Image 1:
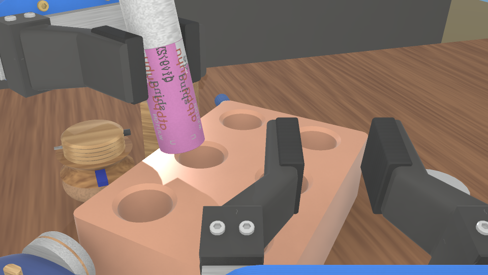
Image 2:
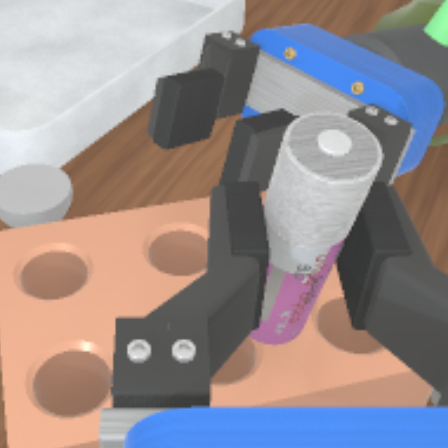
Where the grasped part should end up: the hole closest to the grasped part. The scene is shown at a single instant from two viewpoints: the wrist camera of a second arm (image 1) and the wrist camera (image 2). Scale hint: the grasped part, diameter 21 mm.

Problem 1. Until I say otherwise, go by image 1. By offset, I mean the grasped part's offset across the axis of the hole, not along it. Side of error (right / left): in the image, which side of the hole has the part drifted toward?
Left
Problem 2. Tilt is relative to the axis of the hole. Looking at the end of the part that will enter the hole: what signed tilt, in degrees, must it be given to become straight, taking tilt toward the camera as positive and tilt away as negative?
-5°
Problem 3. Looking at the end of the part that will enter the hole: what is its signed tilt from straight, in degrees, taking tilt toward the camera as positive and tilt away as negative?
5°
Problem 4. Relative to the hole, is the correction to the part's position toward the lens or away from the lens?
Away from the lens
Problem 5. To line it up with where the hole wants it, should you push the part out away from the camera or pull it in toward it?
Push out
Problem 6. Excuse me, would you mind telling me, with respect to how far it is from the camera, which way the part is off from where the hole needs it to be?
Too near the camera
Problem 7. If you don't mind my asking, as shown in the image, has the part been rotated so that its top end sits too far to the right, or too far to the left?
Its top end sits 10° too far to the left.
